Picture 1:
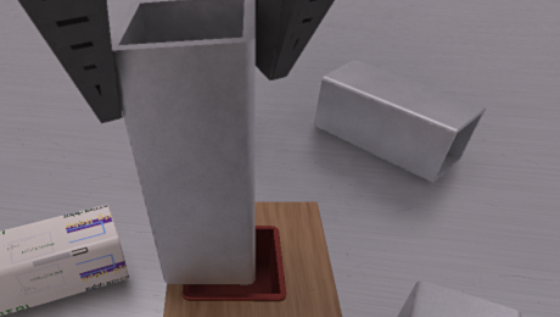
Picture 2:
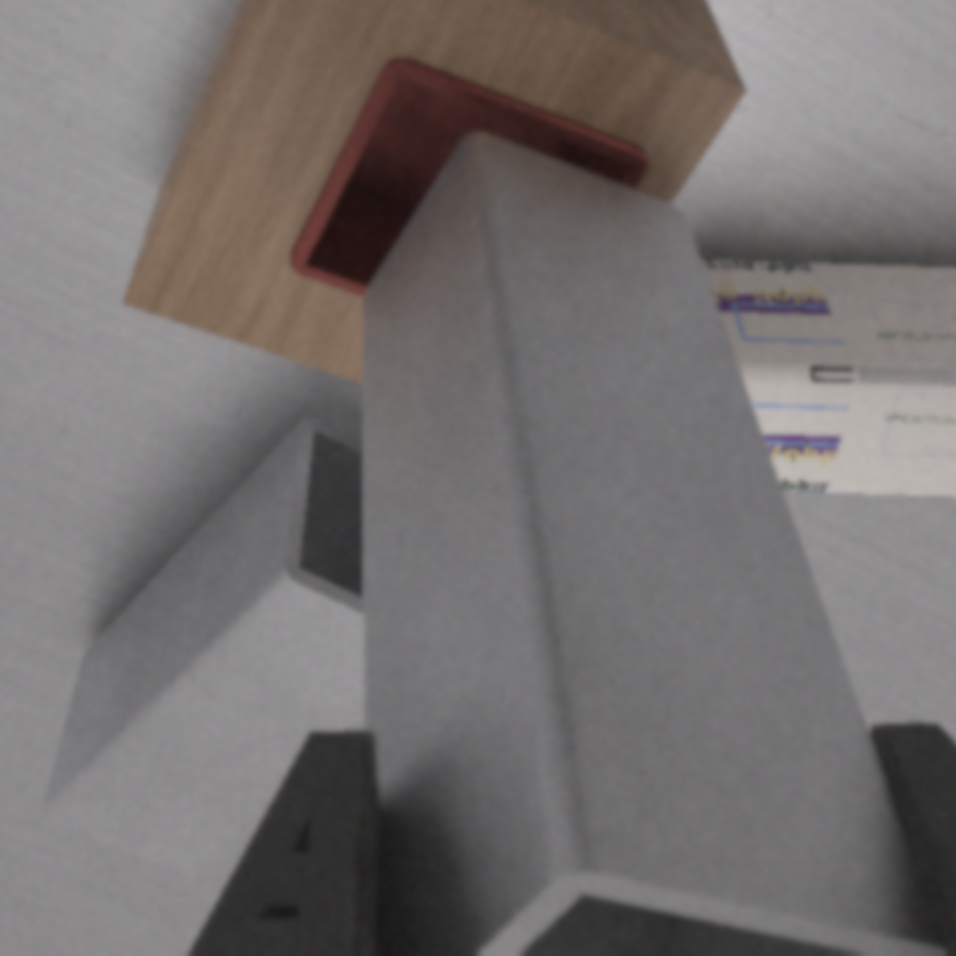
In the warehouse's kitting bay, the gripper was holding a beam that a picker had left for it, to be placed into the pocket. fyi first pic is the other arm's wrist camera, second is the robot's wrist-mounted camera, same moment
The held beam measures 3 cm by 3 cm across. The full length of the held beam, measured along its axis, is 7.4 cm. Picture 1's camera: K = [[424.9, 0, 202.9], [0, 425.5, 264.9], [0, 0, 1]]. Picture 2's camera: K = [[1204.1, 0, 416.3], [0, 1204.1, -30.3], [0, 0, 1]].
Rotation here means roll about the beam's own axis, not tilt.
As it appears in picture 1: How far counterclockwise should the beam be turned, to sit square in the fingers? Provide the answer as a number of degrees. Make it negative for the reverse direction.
29

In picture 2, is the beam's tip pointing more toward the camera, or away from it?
Away

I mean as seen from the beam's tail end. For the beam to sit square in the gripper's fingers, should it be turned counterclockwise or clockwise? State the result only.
Counterclockwise
